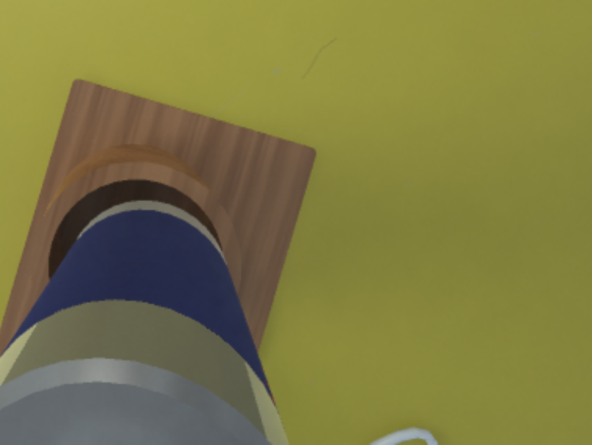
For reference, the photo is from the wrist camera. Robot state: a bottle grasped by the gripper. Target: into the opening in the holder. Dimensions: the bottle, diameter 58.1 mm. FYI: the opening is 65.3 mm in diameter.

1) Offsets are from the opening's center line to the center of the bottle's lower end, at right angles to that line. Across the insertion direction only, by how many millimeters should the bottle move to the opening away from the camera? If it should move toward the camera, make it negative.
-3 mm
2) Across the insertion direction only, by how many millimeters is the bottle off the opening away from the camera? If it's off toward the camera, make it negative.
+3 mm
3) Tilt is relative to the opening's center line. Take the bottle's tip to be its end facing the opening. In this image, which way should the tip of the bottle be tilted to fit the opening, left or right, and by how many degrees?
Left, 6.0 degrees
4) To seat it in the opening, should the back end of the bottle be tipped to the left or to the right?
right
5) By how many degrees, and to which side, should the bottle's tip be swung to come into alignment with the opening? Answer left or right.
6.0 degrees, left
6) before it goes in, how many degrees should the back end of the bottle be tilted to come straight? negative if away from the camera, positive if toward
-4.4°
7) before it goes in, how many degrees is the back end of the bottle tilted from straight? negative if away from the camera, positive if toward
+4.4°
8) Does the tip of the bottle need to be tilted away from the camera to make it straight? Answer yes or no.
no
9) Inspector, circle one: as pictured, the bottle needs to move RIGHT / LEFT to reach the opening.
Left
